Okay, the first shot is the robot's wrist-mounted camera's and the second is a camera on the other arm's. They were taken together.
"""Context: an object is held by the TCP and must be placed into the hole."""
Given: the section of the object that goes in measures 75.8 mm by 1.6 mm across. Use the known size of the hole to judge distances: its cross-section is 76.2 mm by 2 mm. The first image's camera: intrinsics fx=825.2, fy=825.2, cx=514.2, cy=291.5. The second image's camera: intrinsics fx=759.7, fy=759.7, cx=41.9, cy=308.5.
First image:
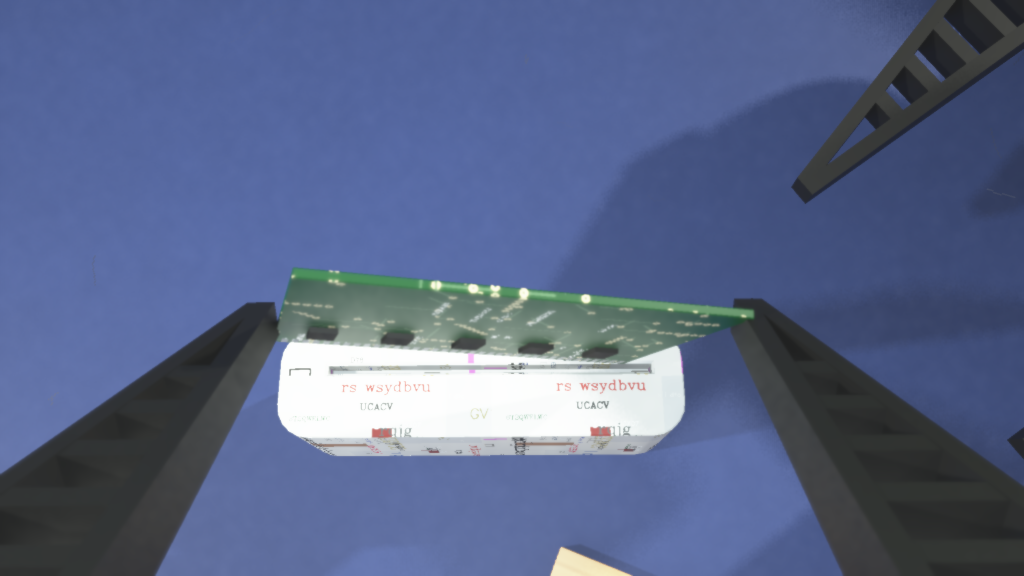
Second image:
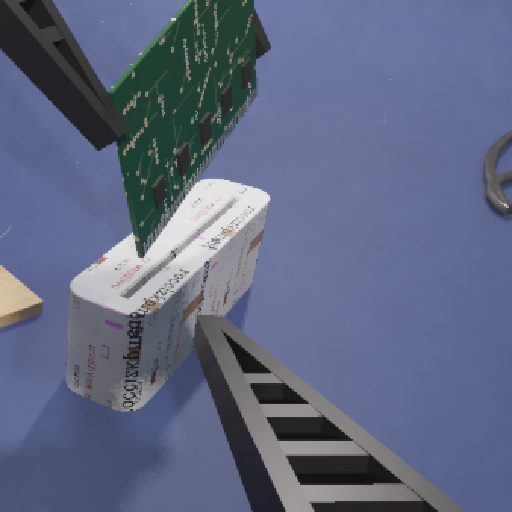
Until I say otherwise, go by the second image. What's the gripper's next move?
Swing the object's top 11° to the right and 17° away from the viewer, pivoting on its lower end. Shift the object 1.2 mm to the left and 5.4 mm toward the viewer. Then guide it straight in.
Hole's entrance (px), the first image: (489, 368)
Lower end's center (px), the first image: (459, 349)
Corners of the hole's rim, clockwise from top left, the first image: (333, 365), (646, 362), (647, 371), (332, 373)
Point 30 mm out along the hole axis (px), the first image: (483, 333)
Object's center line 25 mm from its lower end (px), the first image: (495, 327)
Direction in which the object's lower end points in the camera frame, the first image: [-0.32, 0.23, 0.92]
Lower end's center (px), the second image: (202, 170)
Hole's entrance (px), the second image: (187, 241)
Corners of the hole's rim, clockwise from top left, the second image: (123, 293), (232, 197), (238, 199), (130, 295)
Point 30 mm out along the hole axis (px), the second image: (201, 145)
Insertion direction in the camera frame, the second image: [-0.02, 0.83, 0.55]
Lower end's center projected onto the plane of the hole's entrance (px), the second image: (192, 233)
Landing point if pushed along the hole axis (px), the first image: (466, 371)
